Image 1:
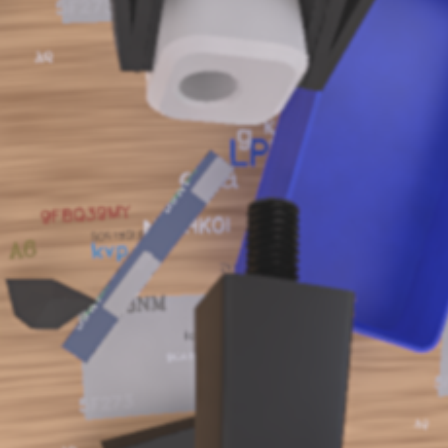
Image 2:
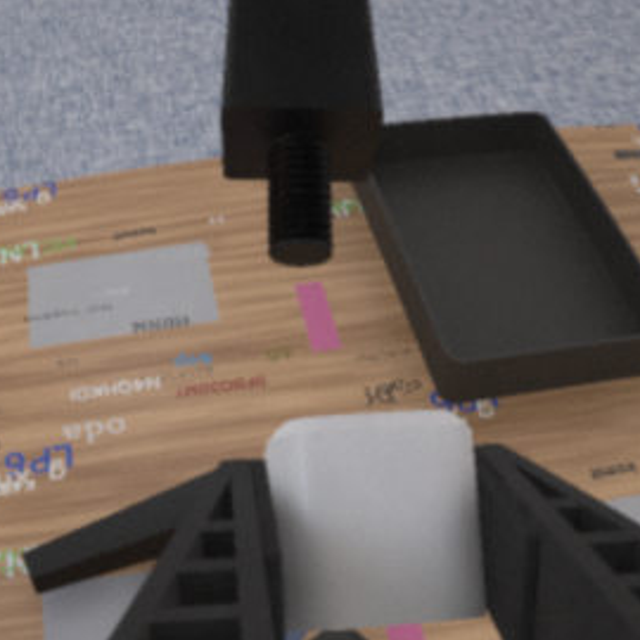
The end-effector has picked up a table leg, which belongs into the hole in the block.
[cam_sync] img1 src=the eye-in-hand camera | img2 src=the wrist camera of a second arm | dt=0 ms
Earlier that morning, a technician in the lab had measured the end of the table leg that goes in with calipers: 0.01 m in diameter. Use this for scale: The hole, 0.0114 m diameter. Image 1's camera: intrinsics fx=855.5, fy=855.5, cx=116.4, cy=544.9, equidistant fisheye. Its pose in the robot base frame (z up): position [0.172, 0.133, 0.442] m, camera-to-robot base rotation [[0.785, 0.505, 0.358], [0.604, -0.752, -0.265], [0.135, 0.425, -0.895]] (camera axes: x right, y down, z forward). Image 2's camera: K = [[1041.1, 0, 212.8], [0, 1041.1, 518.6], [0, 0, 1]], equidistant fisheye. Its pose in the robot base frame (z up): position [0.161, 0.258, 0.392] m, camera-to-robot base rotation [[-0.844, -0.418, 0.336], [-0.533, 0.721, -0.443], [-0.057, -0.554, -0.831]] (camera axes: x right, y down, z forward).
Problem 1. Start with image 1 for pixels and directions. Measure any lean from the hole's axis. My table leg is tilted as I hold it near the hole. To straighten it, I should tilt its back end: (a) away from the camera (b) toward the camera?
b
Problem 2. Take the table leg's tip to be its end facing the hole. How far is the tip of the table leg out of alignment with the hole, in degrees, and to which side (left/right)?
5 degrees, right
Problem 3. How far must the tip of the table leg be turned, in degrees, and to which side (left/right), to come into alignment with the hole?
5 degrees, left
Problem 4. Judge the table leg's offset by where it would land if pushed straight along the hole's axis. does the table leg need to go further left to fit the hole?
yes
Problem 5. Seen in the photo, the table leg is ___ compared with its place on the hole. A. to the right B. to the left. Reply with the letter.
A
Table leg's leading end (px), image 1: (273, 207)
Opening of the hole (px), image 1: (208, 89)
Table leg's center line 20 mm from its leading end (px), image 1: (271, 309)
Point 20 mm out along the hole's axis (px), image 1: (215, 178)
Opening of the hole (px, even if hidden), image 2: (385, 427)
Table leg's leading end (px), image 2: (300, 255)
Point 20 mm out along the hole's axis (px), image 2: (373, 293)
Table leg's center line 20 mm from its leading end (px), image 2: (299, 137)
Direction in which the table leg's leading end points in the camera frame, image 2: [-0.02, 0.99, -0.14]
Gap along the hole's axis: 25.9 mm
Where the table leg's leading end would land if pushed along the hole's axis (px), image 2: (315, 429)
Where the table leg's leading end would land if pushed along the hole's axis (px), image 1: (261, 91)
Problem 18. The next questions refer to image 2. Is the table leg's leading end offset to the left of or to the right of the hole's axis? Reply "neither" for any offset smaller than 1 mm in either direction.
Left
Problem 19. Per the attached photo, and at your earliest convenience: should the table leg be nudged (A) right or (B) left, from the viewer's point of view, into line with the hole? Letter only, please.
A
